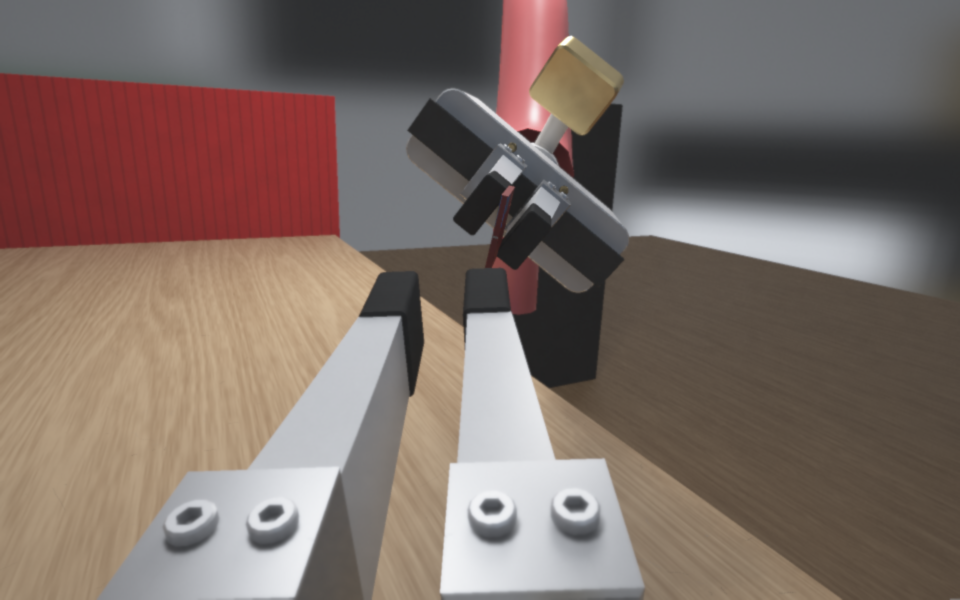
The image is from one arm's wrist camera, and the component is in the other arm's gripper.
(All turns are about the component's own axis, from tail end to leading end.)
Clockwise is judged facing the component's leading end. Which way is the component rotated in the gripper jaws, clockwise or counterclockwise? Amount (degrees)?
Counterclockwise, 26°
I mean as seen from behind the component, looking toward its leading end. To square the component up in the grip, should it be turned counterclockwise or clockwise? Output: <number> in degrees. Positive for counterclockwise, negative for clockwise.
+26
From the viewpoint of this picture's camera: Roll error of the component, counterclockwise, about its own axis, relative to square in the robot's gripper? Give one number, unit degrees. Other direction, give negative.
+26
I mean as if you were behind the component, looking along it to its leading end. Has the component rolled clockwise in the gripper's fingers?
Yes
